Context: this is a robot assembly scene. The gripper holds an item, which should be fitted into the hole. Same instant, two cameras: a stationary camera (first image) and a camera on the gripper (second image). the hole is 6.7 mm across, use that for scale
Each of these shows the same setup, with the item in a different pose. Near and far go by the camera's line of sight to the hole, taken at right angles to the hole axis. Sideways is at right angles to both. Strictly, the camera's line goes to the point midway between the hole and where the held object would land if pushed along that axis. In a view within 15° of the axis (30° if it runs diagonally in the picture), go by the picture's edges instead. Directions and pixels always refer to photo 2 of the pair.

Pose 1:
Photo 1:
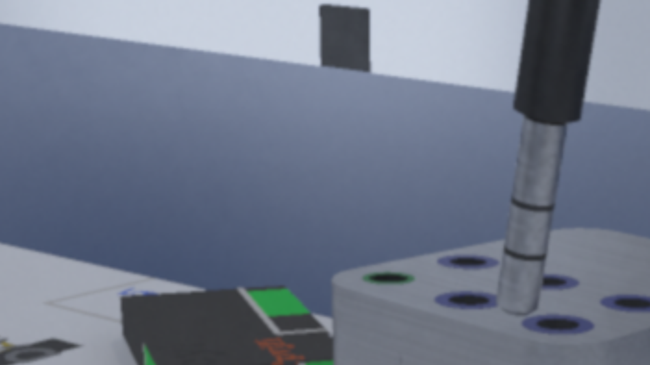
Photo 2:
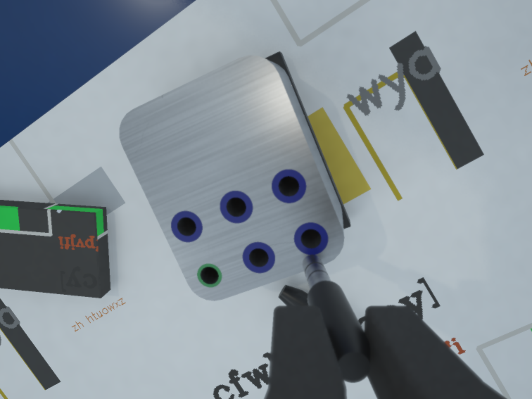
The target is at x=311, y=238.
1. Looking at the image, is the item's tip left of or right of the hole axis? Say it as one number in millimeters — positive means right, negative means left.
1.2
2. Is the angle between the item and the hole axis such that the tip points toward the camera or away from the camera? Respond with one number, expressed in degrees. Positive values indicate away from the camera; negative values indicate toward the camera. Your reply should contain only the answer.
4.3
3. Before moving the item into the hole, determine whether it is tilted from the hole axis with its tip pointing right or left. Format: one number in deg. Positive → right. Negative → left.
-8.9

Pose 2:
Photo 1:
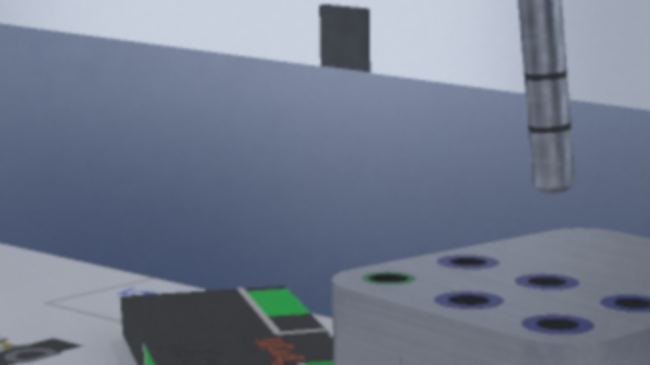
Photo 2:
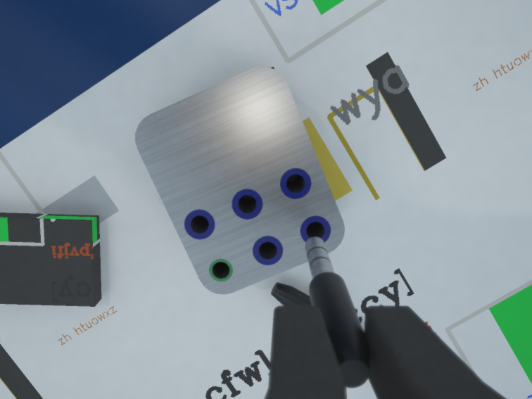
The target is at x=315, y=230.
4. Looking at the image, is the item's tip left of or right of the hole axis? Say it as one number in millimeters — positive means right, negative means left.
-2.5
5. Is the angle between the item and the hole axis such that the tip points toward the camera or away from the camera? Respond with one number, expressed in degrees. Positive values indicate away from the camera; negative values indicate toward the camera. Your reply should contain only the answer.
-5.6
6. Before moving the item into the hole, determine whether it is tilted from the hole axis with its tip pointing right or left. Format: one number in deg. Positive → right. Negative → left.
3.8

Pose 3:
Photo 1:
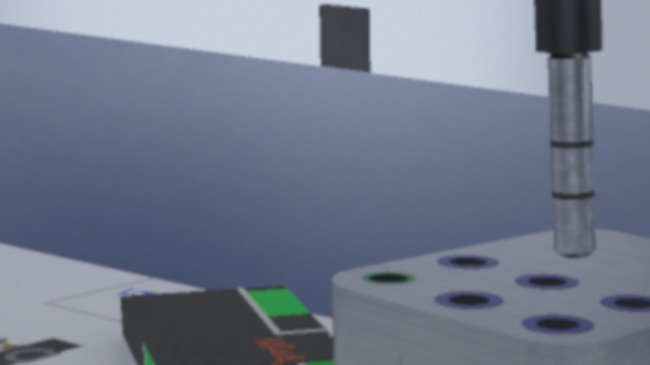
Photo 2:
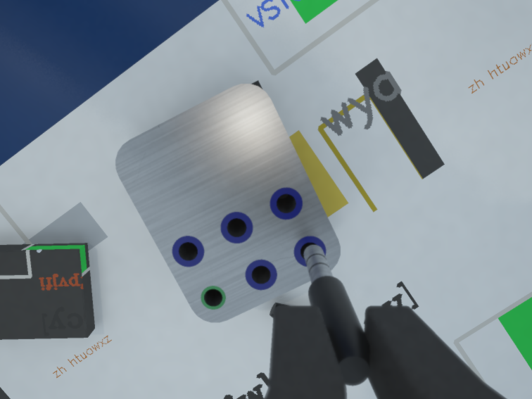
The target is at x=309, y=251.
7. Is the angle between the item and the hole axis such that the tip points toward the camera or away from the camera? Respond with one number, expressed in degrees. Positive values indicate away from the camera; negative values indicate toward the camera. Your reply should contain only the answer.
-3.4
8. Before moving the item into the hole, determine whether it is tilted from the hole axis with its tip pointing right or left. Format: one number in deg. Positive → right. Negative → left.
2.0

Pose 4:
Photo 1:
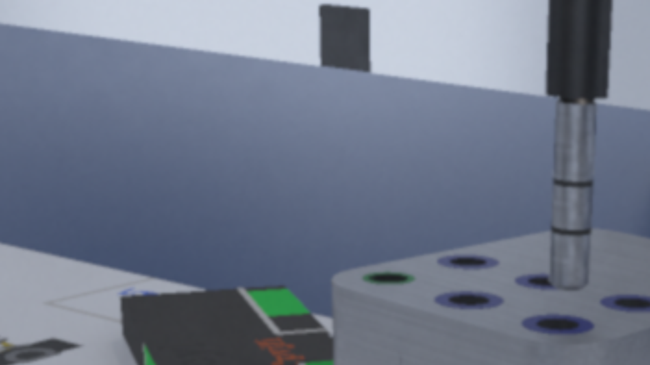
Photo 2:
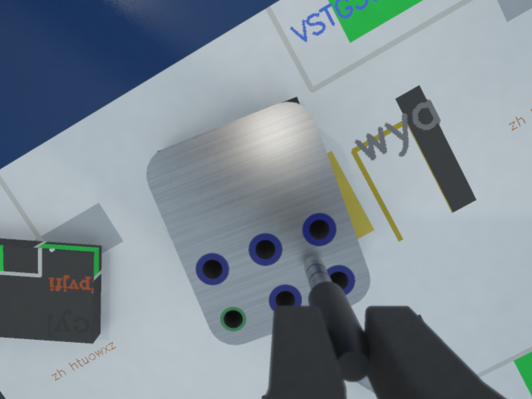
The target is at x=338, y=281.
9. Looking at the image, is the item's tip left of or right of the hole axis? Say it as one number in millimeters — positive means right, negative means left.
-5.2
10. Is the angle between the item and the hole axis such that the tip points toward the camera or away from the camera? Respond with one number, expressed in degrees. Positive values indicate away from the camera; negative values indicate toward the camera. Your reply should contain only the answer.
0.5
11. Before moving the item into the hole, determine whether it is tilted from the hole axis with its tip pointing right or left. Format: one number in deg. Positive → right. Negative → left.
0.1

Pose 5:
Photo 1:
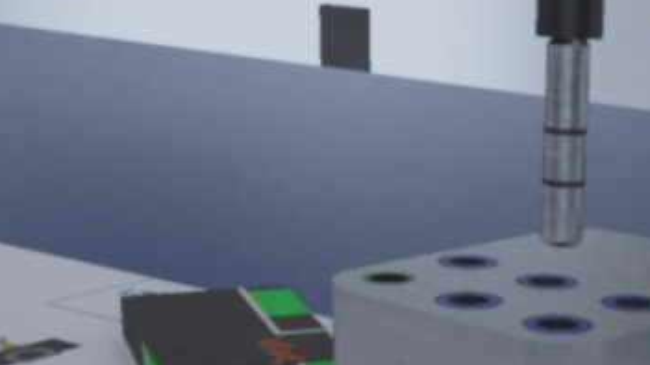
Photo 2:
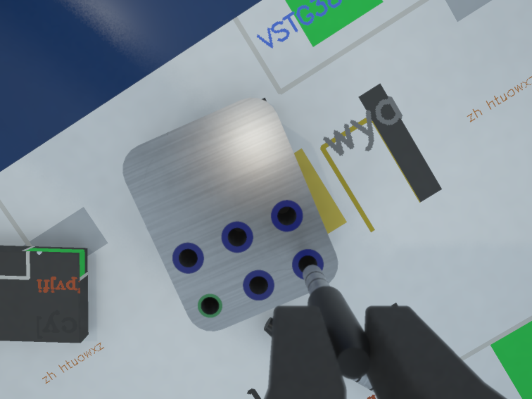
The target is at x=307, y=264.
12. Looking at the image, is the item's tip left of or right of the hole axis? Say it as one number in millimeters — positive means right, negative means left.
0.0
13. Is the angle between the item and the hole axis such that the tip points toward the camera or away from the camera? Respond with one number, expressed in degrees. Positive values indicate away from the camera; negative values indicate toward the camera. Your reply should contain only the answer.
0.4
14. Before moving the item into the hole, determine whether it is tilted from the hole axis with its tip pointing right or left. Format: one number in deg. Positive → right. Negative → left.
0.1

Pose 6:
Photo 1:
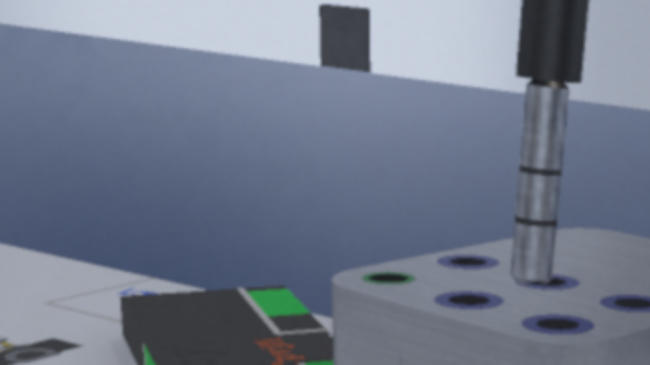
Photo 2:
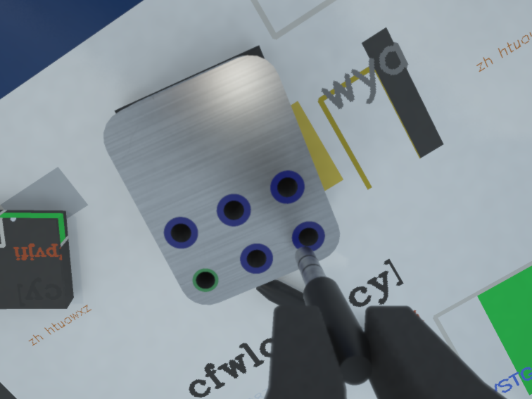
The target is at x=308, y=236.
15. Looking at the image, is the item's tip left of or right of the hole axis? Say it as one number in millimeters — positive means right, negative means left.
-3.7
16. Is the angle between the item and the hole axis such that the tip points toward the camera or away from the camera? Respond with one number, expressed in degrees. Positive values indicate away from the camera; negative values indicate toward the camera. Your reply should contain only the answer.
4.2
